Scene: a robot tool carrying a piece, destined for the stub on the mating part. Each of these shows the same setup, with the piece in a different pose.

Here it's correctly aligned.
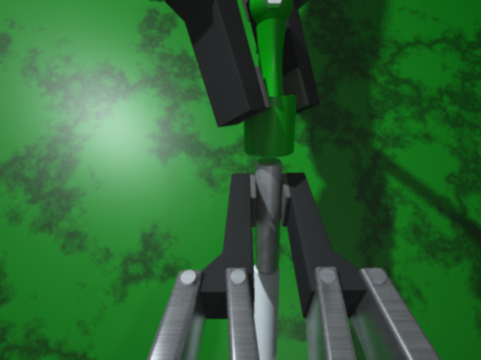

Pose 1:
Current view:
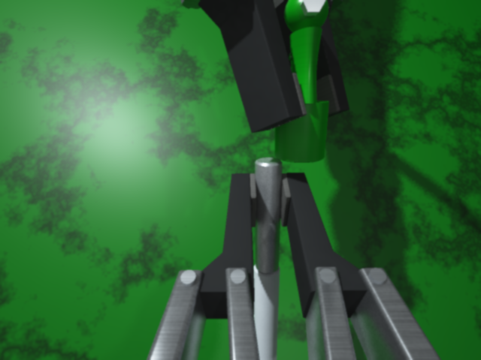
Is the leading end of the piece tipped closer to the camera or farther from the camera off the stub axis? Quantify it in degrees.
Farther, 0.4°
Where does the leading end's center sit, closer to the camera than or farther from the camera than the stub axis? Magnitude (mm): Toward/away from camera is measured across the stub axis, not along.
Farther, 2.6 mm
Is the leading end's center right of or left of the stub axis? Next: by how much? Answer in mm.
Right, 13.3 mm
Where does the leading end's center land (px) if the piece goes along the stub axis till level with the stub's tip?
(298, 159)
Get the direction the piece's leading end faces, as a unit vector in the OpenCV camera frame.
[0.03, 0.94, 0.33]

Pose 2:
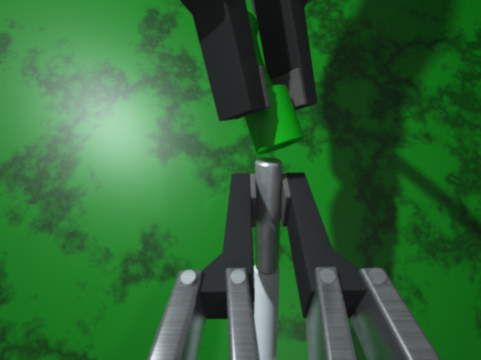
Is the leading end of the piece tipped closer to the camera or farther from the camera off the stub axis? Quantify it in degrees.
Closer, 18.8°
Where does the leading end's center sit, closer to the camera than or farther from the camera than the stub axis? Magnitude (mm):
Farther, 1.2 mm
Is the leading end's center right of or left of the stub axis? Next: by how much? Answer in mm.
Right, 5.0 mm
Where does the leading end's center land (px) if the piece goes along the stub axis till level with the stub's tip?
(279, 159)
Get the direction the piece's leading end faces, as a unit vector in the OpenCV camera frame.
[0.31, 0.95, -0.03]

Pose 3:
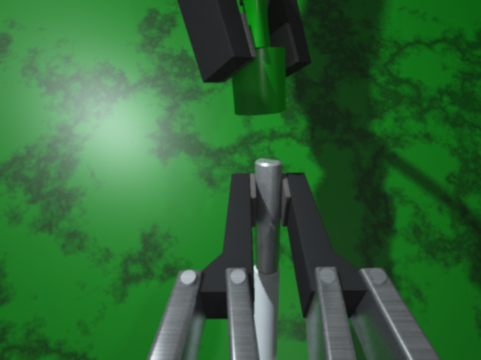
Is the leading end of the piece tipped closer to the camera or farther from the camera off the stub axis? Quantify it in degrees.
Farther, 1.2°
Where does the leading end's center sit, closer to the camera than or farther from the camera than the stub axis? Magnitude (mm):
Farther, 1.0 mm
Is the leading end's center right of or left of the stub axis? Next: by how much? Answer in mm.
Left, 3.9 mm
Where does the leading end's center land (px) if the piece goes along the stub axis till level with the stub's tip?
(259, 159)
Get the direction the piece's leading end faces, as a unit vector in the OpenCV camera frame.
[0.08, 0.94, 0.34]

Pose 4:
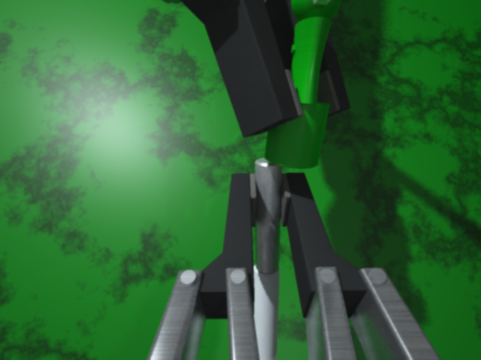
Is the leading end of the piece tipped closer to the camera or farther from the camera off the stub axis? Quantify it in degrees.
Farther, 0.5°
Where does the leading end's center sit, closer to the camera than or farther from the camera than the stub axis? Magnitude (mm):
Closer, 8.4 mm
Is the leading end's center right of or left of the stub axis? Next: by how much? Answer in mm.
Right, 9.3 mm
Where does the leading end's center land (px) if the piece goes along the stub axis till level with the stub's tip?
(290, 166)
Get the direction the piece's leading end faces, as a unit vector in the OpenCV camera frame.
[-0.08, 0.93, 0.35]
